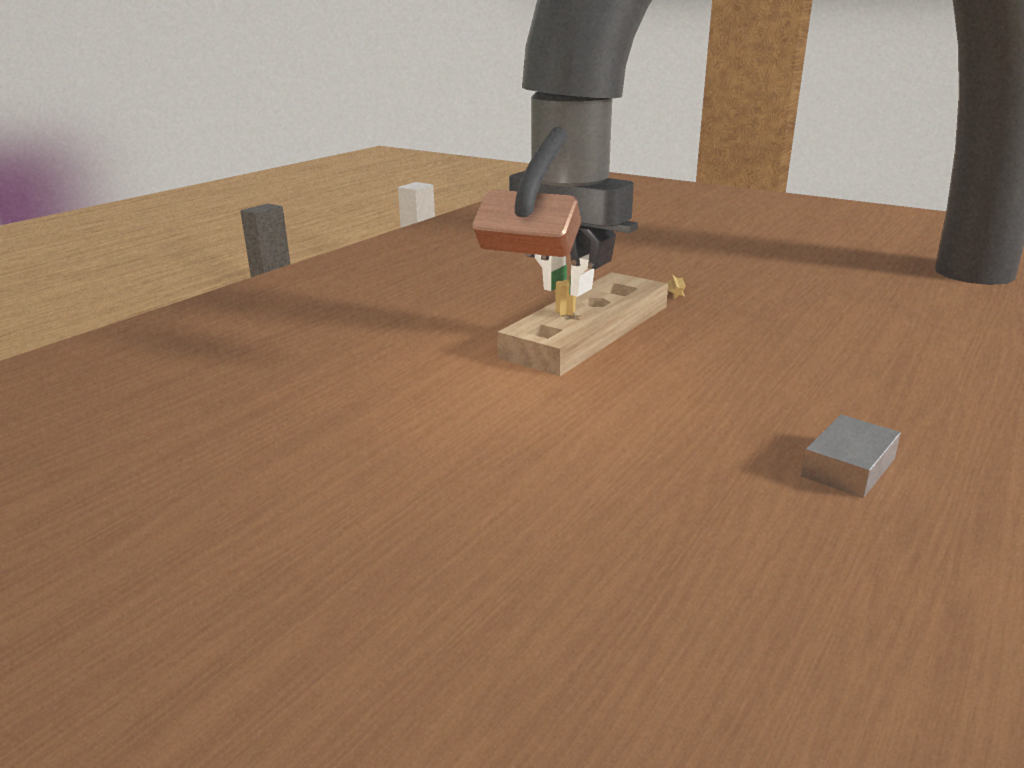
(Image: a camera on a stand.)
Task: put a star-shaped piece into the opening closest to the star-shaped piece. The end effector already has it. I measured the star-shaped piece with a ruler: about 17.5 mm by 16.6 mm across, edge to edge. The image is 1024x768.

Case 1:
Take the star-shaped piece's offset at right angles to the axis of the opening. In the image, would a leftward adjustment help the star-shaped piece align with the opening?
No

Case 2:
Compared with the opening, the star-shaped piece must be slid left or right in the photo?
Right

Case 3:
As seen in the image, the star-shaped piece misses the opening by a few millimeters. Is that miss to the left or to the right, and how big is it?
To the left, 5 mm
